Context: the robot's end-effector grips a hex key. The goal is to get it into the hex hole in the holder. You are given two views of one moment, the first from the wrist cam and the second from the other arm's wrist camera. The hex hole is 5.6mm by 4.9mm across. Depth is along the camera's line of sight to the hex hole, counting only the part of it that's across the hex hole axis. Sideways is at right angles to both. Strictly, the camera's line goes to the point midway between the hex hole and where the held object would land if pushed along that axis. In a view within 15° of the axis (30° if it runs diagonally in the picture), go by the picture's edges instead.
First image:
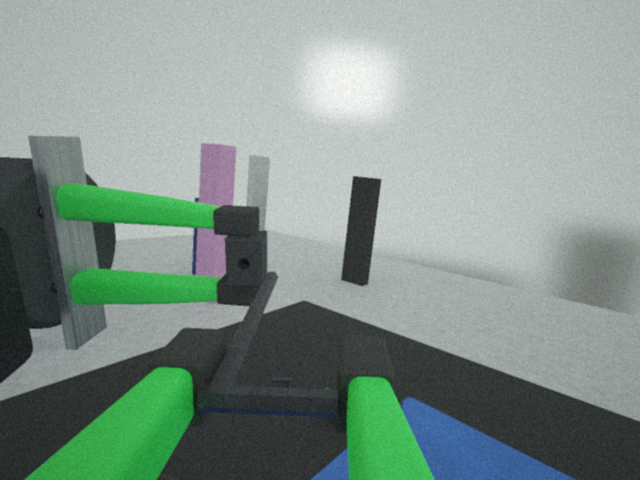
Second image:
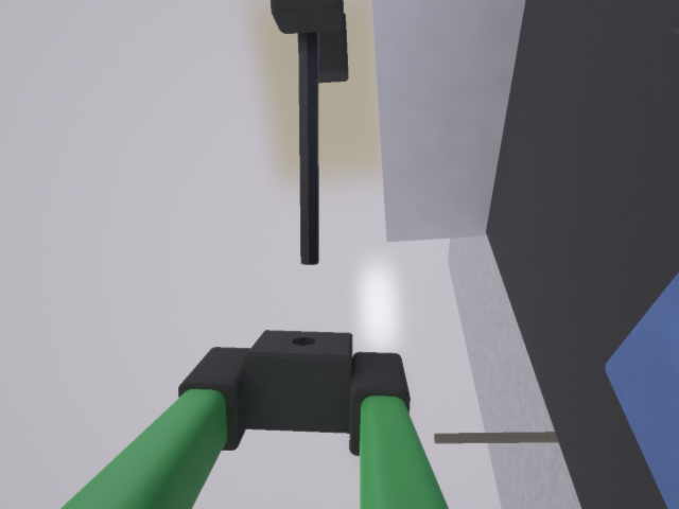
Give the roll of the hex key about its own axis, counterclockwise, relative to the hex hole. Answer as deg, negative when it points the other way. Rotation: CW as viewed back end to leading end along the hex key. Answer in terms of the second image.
0

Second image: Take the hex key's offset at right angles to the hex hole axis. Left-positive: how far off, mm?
-1.3 mm

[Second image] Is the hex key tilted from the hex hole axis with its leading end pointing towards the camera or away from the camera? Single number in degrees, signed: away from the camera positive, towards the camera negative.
1

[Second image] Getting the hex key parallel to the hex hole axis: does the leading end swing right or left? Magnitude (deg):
left, 1°

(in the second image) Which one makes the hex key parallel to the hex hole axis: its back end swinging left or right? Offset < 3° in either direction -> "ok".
ok

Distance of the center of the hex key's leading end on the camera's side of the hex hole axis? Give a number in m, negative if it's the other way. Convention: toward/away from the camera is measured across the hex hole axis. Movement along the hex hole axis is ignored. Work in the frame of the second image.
-0.0139

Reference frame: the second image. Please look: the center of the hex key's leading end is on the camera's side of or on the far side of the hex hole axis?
far side
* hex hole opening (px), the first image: (243,263)
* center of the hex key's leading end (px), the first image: (272,276)
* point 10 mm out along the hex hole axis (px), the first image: (237,272)
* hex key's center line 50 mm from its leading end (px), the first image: (238,347)
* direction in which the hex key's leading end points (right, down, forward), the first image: [0.01, -0.26, 0.97]
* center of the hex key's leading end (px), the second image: (310,263)
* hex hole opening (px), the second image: (303,341)
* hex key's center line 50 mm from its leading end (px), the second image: (308,45)
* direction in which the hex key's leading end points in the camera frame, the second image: [-0.01, 0.99, 0.15]
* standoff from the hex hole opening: 0.0147 m
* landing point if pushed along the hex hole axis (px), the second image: (309,322)
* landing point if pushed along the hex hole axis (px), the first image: (277,263)

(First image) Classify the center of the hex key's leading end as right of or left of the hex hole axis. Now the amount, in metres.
right, 0.0121 m

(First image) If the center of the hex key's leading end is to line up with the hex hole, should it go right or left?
left
